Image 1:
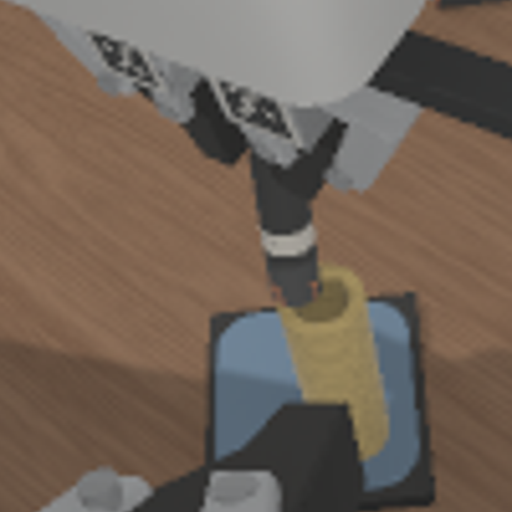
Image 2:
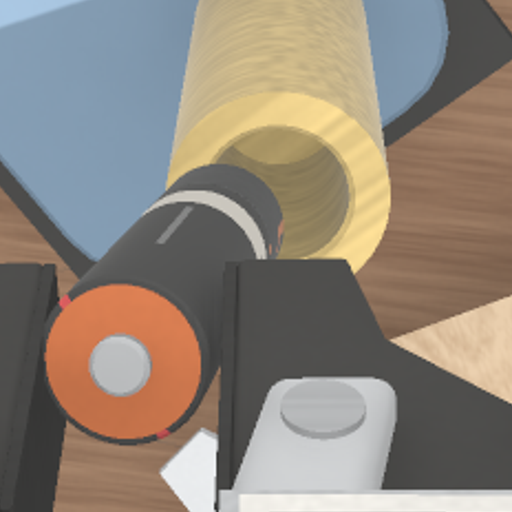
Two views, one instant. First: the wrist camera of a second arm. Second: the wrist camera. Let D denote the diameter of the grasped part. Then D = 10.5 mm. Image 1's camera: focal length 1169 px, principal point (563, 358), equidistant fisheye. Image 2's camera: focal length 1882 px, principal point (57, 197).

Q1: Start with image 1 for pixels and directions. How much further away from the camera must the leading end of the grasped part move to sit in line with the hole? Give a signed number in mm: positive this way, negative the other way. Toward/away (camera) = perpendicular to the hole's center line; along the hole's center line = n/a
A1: -2.1

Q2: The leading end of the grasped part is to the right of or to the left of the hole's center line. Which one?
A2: Left

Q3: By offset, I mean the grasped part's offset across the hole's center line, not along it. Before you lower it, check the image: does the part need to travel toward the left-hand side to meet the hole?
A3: No

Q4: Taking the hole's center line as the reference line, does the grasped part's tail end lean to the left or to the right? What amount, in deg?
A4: Right, 4 degrees

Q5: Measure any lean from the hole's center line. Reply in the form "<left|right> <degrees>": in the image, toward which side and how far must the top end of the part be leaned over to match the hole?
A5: left 4

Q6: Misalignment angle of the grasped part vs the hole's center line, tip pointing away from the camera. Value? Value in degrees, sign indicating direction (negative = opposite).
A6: -12
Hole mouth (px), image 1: (320, 298)
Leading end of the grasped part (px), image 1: (296, 292)
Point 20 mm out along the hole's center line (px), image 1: (306, 235)
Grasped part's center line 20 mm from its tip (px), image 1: (284, 213)
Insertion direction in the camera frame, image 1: [-0.02, 0.57, 0.82]
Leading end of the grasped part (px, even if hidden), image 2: (220, 226)
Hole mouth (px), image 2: (277, 198)
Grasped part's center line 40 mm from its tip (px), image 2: (134, 345)
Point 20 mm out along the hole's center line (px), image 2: (276, 297)
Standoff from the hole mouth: 1.4 mm
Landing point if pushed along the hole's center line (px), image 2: (221, 220)
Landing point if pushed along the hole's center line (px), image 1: (297, 296)

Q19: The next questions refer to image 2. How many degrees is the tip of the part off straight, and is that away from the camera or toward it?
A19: 11°, away from the camera

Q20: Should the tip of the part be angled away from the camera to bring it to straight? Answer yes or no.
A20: no
